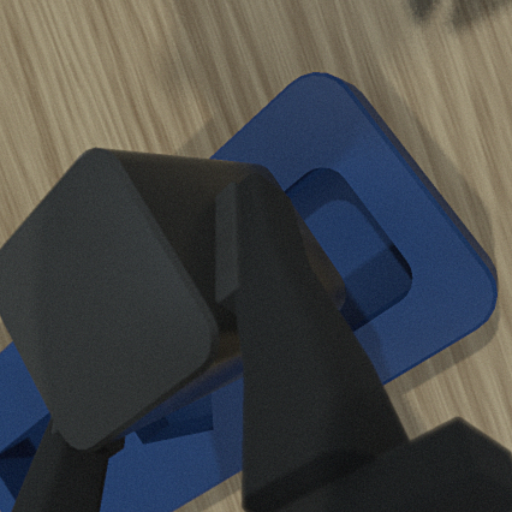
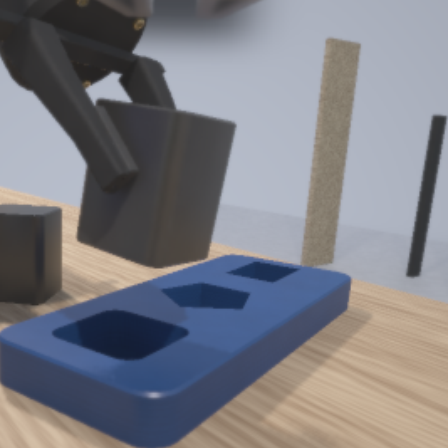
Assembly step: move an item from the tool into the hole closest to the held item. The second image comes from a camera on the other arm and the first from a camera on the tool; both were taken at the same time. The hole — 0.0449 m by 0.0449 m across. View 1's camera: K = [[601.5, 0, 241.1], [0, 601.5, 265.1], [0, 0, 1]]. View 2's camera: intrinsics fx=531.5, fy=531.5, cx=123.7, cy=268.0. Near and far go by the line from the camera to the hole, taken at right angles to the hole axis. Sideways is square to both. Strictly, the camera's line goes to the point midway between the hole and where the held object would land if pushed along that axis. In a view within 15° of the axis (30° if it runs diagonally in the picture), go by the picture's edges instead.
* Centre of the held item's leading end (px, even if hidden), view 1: (244, 273)
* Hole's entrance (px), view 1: (313, 265)
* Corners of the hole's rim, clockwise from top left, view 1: (216, 247), (327, 155), (425, 284), (301, 366)
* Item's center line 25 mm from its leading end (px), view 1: (183, 286)
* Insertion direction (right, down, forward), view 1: [0.40, -0.16, 0.90]
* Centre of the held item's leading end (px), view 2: (142, 249)
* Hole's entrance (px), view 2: (121, 332)
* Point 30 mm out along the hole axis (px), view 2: (123, 261)
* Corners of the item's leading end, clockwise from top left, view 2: (72, 239), (133, 233), (210, 258), (154, 269)
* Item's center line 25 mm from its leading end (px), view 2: (154, 186)
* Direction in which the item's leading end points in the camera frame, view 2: [-0.17, 0.95, 0.27]
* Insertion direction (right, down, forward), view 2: [-0.03, 0.97, 0.25]
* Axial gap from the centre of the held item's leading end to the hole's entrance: 3.54 cm
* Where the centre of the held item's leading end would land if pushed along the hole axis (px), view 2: (139, 334)
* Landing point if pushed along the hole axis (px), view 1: (291, 252)
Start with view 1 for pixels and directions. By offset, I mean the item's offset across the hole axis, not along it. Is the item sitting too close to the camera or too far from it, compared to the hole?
Too far
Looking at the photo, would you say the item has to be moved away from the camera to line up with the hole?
No
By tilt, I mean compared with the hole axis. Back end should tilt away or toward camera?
toward
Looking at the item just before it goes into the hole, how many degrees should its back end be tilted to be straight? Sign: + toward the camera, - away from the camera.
+5°
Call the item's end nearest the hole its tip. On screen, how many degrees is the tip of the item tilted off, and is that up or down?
6°, down
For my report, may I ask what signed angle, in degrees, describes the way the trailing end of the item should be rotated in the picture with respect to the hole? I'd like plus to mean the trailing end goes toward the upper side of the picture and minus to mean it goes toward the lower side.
-6°
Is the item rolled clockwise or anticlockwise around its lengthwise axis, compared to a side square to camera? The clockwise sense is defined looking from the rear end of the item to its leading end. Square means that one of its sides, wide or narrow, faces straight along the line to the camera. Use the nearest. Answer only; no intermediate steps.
Anticlockwise
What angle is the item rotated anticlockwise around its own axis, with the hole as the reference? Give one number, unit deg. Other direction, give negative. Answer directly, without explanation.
0
